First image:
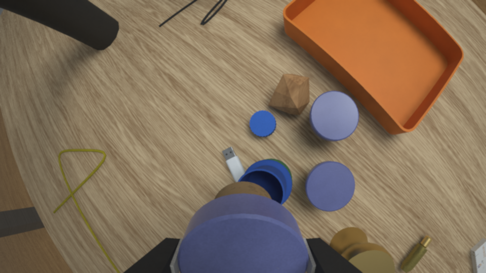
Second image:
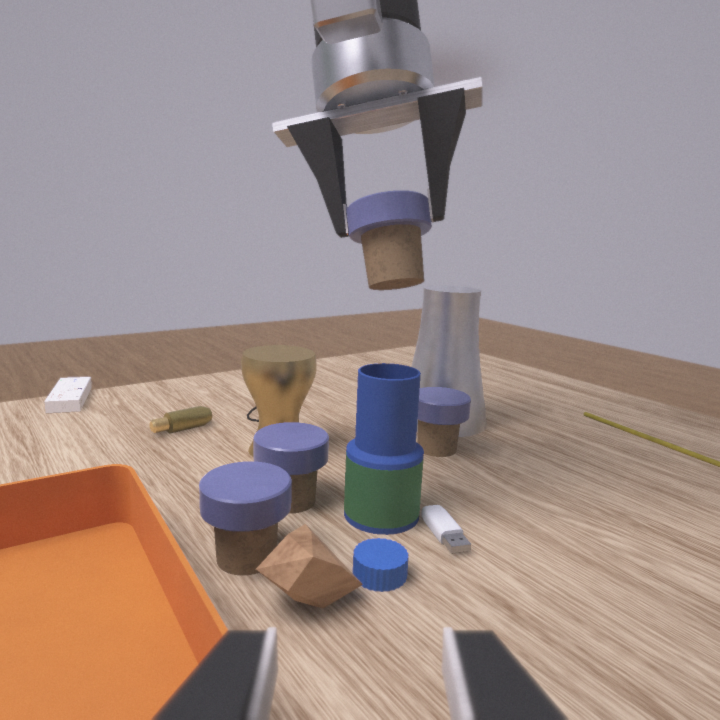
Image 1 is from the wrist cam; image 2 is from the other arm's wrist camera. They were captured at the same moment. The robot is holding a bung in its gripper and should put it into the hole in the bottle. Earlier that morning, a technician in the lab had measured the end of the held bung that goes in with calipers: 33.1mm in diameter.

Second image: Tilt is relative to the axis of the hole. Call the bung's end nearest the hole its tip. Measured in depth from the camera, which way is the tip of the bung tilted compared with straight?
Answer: Toward the camera
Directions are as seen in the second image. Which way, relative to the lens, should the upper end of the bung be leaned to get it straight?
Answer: Toward the lens
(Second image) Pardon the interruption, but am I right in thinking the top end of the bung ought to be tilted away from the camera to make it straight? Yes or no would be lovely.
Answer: No
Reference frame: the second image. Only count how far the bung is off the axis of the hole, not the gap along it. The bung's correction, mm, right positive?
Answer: -1.3 mm
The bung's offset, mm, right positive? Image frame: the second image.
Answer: 1.3 mm
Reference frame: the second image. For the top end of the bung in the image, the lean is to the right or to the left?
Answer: left
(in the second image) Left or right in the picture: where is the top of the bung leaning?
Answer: Left
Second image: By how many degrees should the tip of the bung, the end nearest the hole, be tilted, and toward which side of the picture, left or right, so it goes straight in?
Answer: 10° to the left
